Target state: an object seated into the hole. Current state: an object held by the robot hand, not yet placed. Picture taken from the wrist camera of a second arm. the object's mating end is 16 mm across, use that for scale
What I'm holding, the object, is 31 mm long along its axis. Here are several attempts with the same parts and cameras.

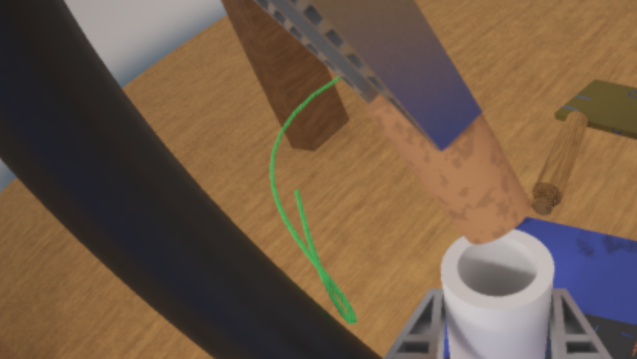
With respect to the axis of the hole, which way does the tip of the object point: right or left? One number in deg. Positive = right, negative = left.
30.0
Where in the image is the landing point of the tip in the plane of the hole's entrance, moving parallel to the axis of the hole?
x=498, y=265

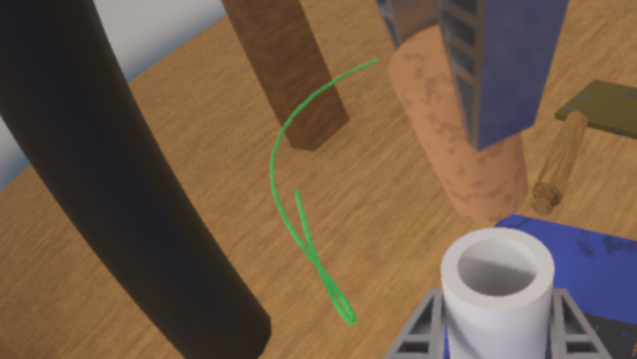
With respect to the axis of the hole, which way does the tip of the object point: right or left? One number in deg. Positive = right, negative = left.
11.0
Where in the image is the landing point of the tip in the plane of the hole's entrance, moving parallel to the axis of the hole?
x=490, y=269

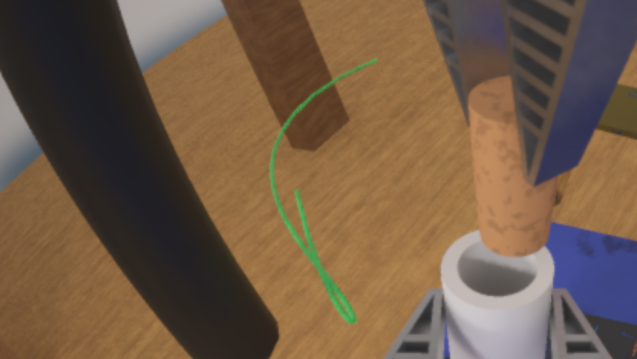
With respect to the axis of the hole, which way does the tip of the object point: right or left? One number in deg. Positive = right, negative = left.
0.0
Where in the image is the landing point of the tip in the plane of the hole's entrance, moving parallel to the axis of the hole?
x=513, y=251

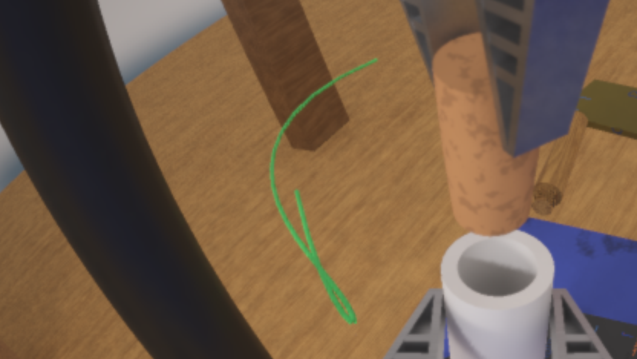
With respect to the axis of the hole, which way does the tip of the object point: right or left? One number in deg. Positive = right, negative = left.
-0.2
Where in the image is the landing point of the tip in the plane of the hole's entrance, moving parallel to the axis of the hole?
x=492, y=273

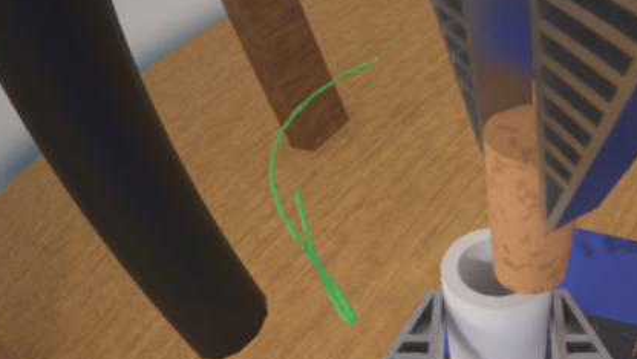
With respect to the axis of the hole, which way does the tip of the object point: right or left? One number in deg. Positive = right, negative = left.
0.3
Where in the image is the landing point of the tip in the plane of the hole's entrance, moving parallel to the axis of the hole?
x=529, y=282

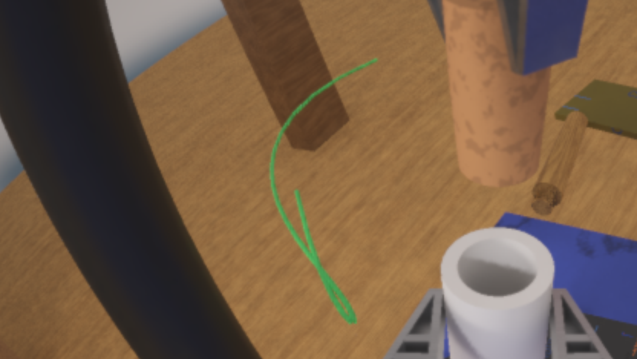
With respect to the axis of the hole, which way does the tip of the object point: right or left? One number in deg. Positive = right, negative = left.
-0.2
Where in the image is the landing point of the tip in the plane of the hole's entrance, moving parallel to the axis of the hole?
x=498, y=265

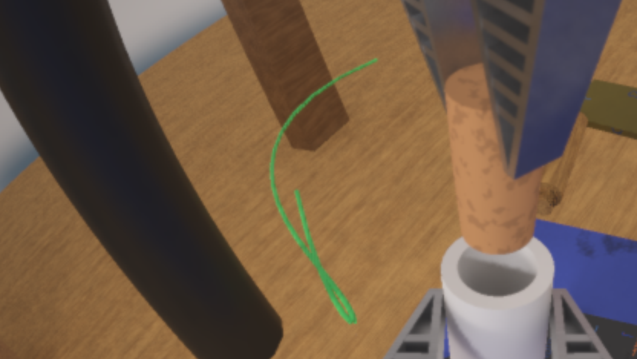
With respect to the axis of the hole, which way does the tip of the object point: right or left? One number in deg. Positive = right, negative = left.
0.0
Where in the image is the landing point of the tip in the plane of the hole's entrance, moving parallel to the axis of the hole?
x=497, y=265

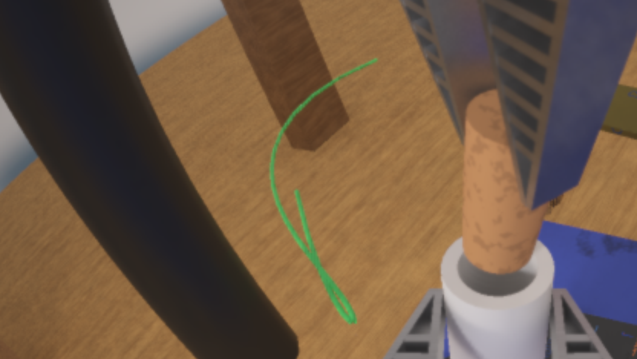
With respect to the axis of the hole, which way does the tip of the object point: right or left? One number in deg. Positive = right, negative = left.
-6.0
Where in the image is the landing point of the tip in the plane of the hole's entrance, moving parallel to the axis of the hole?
x=497, y=266
